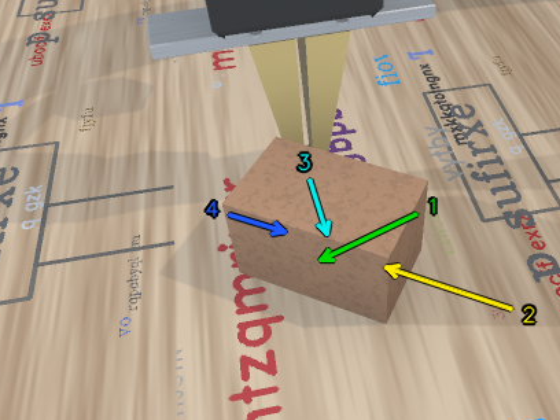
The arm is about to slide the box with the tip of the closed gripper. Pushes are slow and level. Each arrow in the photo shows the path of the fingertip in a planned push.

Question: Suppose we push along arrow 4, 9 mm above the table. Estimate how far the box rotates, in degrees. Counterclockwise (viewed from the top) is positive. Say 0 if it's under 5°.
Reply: 0
